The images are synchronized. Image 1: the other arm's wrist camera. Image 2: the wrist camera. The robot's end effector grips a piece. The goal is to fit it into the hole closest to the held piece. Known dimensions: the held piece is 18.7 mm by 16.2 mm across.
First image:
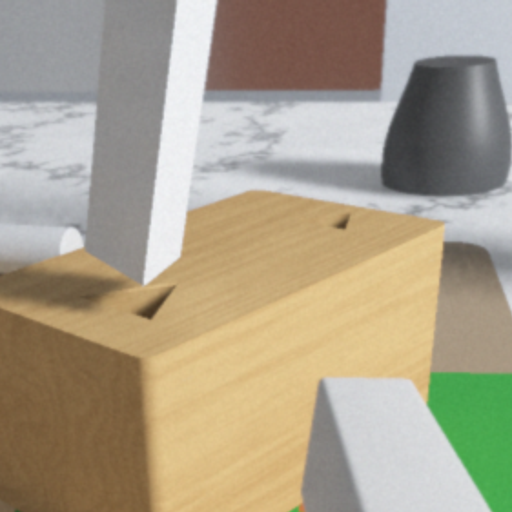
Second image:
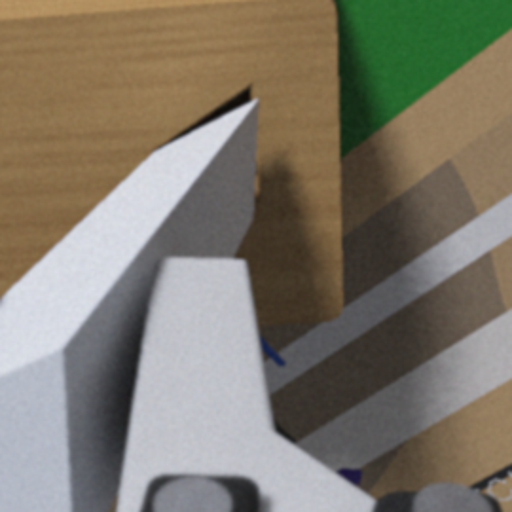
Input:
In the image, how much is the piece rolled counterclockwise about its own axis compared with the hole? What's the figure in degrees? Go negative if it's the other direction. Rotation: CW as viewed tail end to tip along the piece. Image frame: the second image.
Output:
-6
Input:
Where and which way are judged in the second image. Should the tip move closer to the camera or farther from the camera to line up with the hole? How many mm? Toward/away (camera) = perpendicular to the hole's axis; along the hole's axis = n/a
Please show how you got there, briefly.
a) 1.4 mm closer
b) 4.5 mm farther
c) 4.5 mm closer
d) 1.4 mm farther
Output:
The second image: tip at (221, 157), hole at (221, 148)
The first image: tip at (135, 263), hole at (136, 298)
Let g be the gap along the axis, d the offset away from the second image's camera, and s the offset to the right in the second image
s ≈ 0.3 mm
In the second image it looks 1.3 mm out along the axis: 0.36 g + 0.93 d = 1.3
In the first image it looks 6.4 mm out along the axis: 0.94 g + 0.3 d - 0.16 s = 6.4
Solving: g = 7.3 mm, d = -1.4 mm
So: d
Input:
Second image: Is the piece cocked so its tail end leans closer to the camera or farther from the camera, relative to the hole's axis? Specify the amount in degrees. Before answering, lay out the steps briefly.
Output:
Tip at (221, 157)
50 mm back along its center line: (141, 264)
If it were straight, that would be at (196, 325)
The difference has a component of 47.2 px closer to the camera
At about 7.86 px/mm, that's 47.2 / 7.86 = 6.0 mm
Its tail end leans asin(6.0 / 50) = 7° that way, so its tip points farther from the camera
So: 7 degrees closer
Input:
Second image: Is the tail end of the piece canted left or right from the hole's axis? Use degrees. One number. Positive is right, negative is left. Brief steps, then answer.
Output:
Tip at (221, 157)
50 mm back along its center line: (141, 264)
If it were straight, that would be at (196, 325)
The difference has a component of 62.6 px left
At about 9.12 px/mm, that's 62.6 / 9.12 = 6.9 mm
Its tail end leans asin(6.9 / 50) = 8° that way, so its tip points right
So: -8
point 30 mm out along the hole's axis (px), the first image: (124, 137)
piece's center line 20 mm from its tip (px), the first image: (148, 155)
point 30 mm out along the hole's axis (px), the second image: (208, 228)
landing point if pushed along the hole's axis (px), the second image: (224, 140)
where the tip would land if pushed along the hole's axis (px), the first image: (138, 301)
